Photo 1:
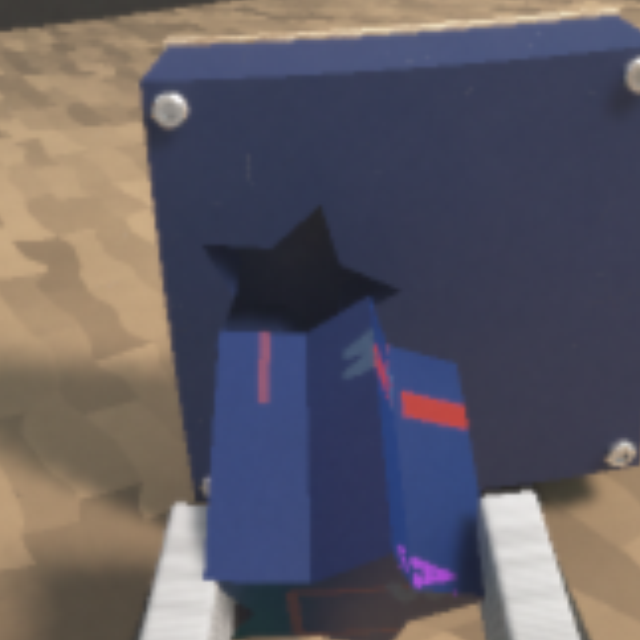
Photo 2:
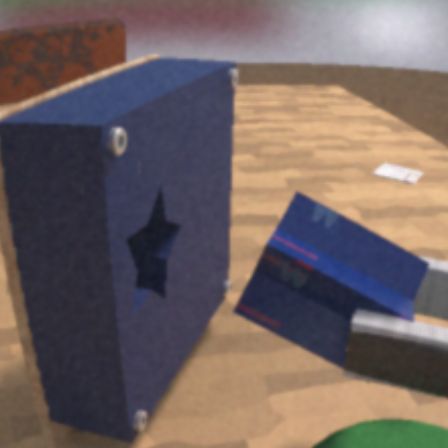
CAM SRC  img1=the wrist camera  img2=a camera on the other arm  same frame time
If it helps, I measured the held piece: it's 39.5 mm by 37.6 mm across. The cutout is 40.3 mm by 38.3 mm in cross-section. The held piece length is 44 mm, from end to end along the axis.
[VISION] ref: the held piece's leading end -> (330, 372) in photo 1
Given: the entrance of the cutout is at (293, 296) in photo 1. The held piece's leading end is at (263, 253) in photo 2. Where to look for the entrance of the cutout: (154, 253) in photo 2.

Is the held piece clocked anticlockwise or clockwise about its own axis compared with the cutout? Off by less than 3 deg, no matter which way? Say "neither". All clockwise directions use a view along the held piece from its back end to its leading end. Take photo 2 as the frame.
neither
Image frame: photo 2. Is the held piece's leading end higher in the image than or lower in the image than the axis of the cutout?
Higher
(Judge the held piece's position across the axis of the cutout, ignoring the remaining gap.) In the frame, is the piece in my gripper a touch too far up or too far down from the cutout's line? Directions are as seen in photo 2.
up
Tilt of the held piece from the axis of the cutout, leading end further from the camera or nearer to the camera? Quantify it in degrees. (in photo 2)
11 deg nearer
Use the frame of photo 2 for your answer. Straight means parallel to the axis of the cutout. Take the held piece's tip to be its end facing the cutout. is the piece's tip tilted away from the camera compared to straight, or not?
no
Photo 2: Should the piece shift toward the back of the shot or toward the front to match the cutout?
Toward the front
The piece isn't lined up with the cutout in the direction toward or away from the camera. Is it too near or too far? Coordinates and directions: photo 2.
Too far
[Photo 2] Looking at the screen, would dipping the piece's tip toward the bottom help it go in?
Yes
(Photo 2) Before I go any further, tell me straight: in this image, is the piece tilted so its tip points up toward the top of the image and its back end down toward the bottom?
Yes
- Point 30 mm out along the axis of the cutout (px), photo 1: (286, 377)
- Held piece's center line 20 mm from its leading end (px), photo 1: (334, 471)
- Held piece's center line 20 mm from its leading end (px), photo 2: (324, 284)
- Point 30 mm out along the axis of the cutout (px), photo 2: (250, 269)
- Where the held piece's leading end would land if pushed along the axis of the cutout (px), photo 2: (163, 237)
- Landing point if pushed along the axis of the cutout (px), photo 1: (330, 286)
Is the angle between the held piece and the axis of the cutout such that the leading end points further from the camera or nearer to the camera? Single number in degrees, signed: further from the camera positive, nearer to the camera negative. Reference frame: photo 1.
-20
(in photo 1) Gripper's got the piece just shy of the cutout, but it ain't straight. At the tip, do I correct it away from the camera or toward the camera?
Away
